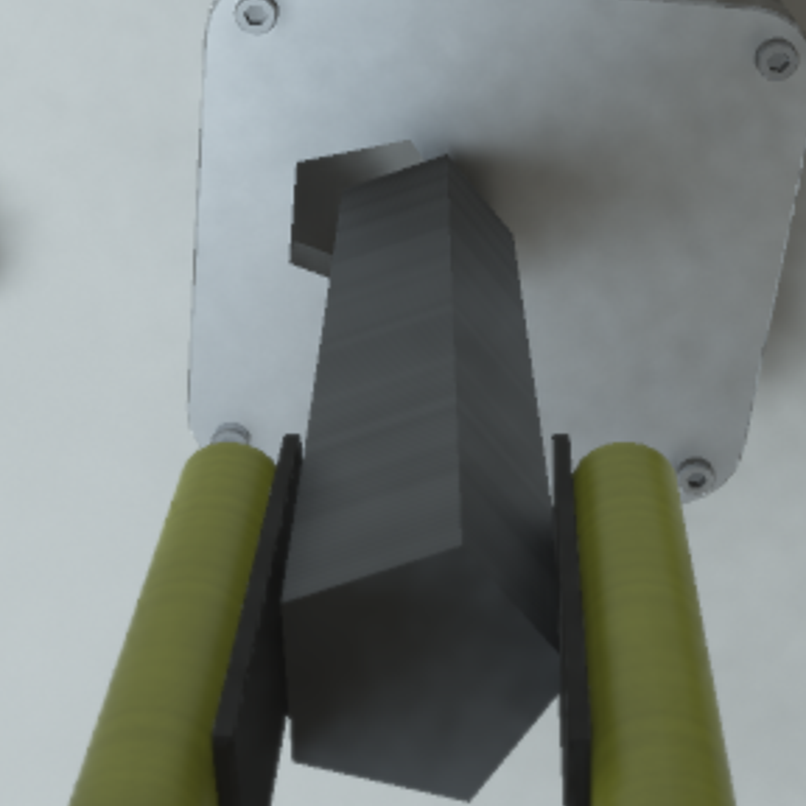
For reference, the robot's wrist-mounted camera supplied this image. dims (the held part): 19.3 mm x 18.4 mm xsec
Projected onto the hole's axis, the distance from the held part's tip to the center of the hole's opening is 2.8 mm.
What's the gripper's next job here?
Swing the held part's tail end 5° farther from the camera, pivoting on its leading end. Twist it 7° clockwise, as seen from its tail end. Move the held part 6 mm left. Then push it straight in.
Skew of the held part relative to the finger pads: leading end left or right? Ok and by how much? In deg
left, 3°
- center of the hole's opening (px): [371, 220]
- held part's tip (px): [420, 237]
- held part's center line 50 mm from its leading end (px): [417, 530]
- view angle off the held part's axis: 25°
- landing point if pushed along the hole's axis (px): [420, 224]
